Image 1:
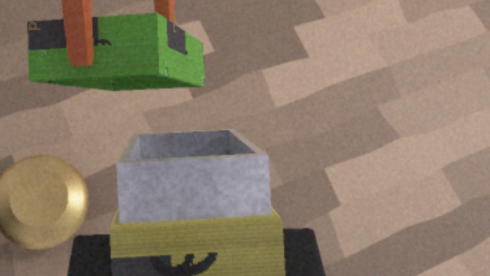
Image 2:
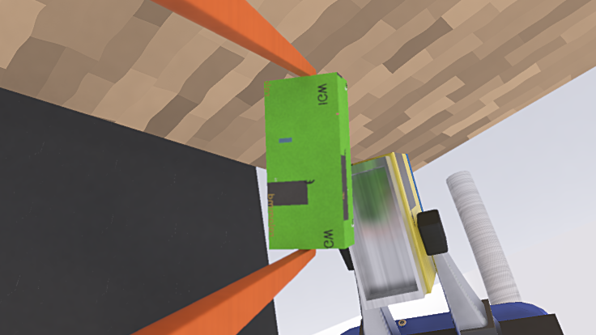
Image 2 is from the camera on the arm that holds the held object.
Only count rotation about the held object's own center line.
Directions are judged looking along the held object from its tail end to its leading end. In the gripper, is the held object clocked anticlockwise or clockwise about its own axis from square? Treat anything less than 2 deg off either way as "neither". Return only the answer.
anticlockwise
